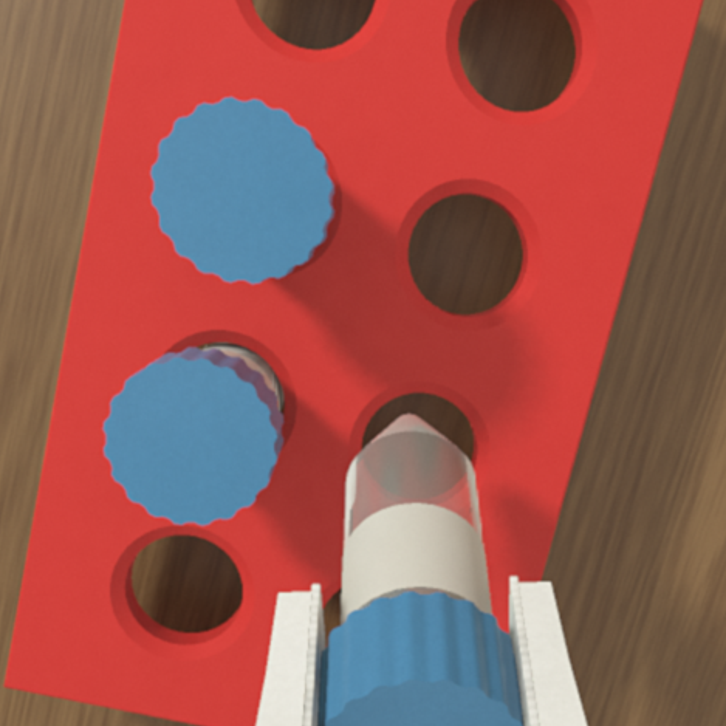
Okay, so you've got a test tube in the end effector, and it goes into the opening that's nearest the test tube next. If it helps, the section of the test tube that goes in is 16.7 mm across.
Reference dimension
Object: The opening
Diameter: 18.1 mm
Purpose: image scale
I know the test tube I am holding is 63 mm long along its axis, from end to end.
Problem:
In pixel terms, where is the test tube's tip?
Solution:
[409, 427]

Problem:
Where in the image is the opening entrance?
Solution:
[420, 452]

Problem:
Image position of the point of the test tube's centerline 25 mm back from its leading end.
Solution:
[413, 532]

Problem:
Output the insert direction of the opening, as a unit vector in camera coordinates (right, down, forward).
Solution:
[-0.12, -0.27, 0.95]

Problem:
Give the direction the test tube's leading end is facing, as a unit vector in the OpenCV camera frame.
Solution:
[-0.10, -0.61, 0.79]

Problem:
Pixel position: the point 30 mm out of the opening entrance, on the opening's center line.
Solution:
[429, 492]

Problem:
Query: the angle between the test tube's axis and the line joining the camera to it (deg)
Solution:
31

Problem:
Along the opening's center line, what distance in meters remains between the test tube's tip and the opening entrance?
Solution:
Hard to tell from nearly end-on: about 0.003 to 0.023 m. A look from the side would help.

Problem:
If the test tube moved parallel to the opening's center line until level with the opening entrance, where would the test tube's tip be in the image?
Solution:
[404, 408]

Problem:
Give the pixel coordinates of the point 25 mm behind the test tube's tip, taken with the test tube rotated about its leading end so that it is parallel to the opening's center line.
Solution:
[416, 459]

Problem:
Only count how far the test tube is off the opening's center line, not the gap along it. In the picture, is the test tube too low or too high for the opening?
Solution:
It's too high in the picture.

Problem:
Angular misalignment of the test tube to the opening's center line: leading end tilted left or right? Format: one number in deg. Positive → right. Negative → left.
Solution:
1

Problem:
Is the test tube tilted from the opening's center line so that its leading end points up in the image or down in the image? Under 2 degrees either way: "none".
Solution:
up

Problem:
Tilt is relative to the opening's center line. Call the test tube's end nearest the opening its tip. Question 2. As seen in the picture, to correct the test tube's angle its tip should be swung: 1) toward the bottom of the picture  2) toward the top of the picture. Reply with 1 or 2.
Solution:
1
